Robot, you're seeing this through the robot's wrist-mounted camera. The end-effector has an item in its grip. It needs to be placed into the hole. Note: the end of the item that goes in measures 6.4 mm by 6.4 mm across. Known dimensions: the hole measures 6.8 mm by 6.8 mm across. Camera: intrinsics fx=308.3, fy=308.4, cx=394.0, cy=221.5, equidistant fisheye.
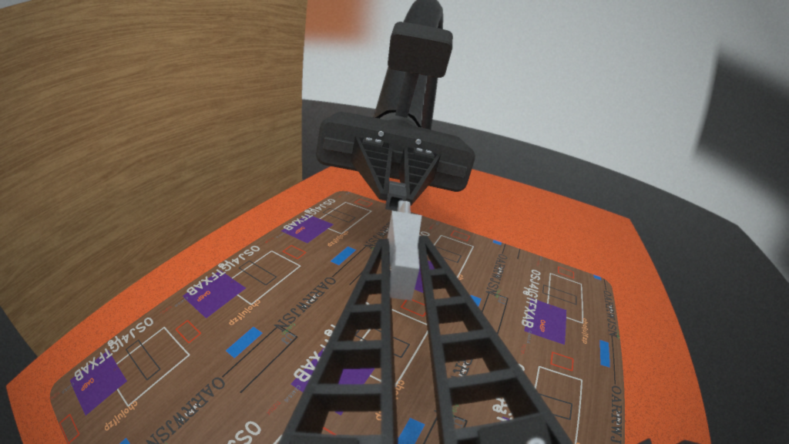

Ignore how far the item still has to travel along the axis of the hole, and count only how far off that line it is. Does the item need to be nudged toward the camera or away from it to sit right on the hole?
Toward it

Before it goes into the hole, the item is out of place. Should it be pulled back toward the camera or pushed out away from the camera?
Pulled back

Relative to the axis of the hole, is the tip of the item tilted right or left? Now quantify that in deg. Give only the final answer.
1 deg right

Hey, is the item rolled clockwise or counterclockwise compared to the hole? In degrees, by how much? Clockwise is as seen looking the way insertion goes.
3 deg counterclockwise

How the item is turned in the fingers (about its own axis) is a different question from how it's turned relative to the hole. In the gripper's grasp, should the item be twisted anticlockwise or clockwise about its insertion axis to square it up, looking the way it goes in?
Anticlockwise

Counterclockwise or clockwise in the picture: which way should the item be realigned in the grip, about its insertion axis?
counterclockwise

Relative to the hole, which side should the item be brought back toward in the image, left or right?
Left

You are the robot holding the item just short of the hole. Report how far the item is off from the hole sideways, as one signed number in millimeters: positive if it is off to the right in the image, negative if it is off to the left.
+4.3 mm
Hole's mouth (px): x=395, y=202
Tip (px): x=403, y=206
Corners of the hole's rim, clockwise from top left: x=391, y=196, x=403, y=198, x=400, y=209, x=388, y=207
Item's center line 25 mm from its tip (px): x=403, y=225
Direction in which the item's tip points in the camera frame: [0.03, -0.42, 0.91]
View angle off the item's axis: 22 deg
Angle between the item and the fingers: 13 deg
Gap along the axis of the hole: 2.2 mm
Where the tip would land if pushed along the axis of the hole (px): x=403, y=204
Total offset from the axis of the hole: 4.5 mm
